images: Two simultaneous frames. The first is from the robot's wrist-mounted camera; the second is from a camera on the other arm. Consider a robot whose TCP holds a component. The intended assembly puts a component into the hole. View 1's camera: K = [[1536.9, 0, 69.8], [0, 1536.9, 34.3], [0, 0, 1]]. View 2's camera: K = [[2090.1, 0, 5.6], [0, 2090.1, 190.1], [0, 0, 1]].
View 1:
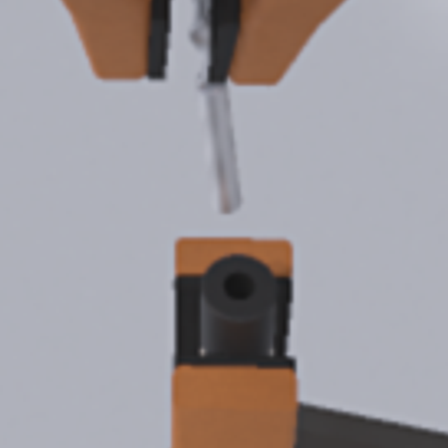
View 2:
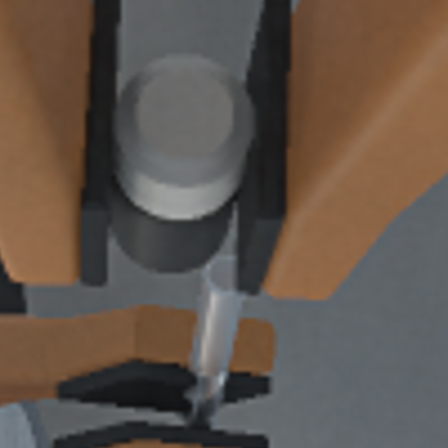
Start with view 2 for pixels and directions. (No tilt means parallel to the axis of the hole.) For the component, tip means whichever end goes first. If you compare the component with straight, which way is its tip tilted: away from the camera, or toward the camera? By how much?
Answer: Away from the camera, 5 degrees
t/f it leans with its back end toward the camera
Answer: true
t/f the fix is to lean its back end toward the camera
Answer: false
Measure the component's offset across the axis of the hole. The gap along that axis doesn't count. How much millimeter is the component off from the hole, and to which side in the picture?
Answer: 6.5 mm to the right
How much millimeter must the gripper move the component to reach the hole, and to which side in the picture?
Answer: 6.5 mm to the left
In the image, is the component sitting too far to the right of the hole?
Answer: Yes
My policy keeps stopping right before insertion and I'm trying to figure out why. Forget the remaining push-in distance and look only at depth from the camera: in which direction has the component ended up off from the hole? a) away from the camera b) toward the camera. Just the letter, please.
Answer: b
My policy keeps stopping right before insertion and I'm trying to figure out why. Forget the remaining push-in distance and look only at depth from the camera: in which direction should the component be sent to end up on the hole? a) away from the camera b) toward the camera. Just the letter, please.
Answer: a
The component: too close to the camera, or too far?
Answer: Too close
